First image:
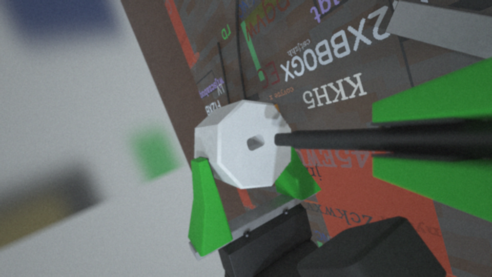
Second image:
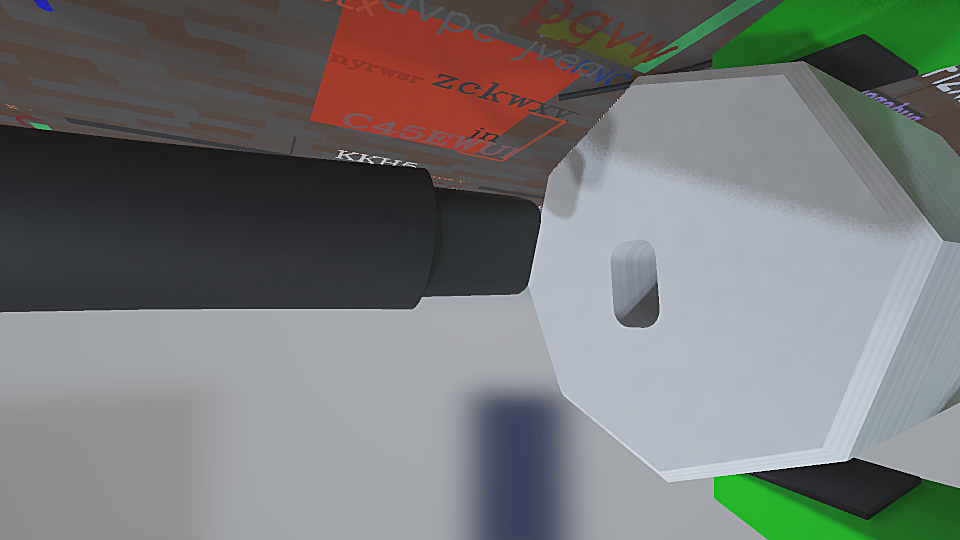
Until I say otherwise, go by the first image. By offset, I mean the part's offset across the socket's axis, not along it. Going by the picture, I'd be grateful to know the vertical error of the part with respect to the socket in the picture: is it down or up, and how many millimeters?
Up, 1.6 mm
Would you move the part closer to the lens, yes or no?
Yes
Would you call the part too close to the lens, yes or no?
No
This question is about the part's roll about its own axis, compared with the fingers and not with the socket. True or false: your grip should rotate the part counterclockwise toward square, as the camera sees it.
True
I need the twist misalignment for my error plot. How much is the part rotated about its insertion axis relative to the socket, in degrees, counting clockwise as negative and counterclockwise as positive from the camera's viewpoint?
-22.9°
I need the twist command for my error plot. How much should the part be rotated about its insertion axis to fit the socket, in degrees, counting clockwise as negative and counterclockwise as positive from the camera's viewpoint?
22.9°
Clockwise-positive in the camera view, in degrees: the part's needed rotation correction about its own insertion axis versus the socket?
-22.9°
